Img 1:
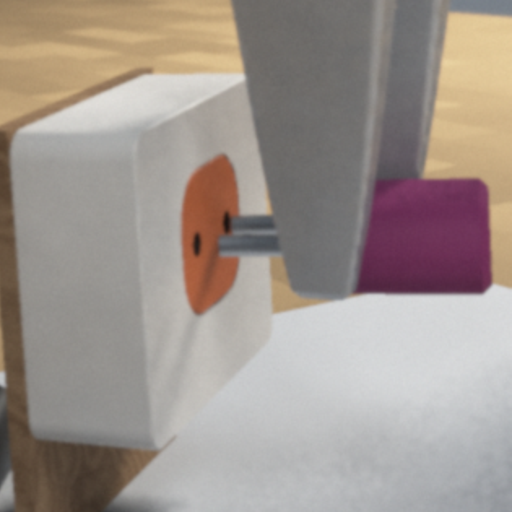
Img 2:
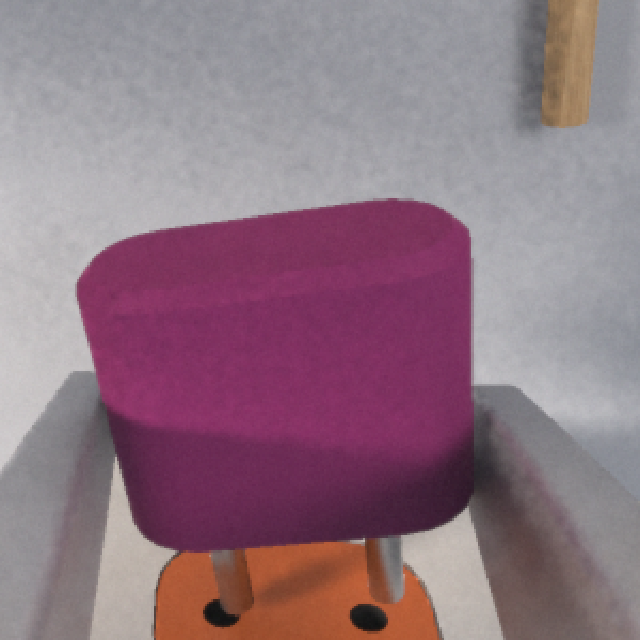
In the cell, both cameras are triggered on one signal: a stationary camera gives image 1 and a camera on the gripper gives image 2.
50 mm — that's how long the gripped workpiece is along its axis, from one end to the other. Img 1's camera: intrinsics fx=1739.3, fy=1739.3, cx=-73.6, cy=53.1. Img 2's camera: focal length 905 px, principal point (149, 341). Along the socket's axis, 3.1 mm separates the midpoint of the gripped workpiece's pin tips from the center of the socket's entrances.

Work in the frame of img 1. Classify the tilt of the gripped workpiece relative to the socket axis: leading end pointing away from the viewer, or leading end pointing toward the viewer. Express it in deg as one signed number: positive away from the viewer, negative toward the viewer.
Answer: -10
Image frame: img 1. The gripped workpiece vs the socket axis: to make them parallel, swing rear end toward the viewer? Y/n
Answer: Yes
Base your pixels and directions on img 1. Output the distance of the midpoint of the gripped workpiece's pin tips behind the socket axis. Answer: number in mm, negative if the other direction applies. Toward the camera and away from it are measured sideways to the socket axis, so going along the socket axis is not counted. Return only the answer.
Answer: -1.8
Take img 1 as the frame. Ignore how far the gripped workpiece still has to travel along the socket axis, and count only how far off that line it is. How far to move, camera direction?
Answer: 1.8 mm away from the camera.
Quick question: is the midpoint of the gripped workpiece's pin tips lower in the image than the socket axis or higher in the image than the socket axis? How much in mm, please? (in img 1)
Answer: Lower, 0.3 mm
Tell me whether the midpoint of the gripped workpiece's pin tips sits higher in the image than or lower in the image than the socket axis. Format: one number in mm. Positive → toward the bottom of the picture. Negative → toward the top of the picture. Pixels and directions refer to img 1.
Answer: 0.3
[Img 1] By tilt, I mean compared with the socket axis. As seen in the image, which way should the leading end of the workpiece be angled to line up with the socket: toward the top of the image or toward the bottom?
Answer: top
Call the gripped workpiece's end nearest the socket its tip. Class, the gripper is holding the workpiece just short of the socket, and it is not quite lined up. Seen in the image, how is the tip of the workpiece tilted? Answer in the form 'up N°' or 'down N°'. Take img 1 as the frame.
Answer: down 2°
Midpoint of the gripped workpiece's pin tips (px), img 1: (224, 235)
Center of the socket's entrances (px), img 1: (212, 233)
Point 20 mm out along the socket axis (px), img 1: (310, 236)
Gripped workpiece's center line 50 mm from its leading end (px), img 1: (488, 234)
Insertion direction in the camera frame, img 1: [-0.89, 0.01, 0.46]
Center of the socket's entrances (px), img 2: (294, 615)
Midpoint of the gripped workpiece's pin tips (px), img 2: (311, 599)
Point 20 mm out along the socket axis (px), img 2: (307, 496)
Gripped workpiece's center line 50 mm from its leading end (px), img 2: (264, 247)
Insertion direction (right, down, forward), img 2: [0.01, 0.86, 0.51]
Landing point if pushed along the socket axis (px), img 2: (309, 616)
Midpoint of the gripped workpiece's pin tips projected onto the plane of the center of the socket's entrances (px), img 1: (209, 234)
